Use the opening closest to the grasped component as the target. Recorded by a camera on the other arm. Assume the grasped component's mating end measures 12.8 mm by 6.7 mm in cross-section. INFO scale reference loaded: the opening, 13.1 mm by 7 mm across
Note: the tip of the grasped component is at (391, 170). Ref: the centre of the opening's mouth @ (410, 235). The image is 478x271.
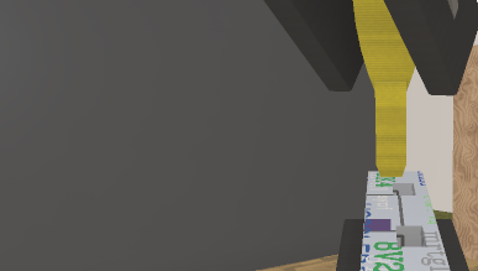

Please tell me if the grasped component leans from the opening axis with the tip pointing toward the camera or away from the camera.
away
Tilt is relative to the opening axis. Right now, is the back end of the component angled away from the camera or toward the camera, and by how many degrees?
Toward the camera, 4 degrees
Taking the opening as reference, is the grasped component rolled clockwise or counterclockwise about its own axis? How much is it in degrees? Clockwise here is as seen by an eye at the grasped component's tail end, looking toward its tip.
clockwise, 2 degrees
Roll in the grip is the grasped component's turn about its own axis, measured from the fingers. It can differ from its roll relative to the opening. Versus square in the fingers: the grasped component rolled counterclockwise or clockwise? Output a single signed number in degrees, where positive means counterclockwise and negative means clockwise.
+28
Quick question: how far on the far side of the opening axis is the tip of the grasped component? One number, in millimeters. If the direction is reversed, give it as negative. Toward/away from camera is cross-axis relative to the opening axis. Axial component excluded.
-2
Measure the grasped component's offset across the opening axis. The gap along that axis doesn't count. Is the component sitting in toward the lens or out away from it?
in
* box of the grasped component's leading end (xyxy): [380, 163, 402, 176]
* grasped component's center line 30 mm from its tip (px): (390, 39)
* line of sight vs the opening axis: 67 degrees
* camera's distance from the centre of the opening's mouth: 12.8 cm
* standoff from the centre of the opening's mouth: 18 mm
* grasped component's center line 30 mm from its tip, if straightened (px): (392, 39)
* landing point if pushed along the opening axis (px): (391, 238)
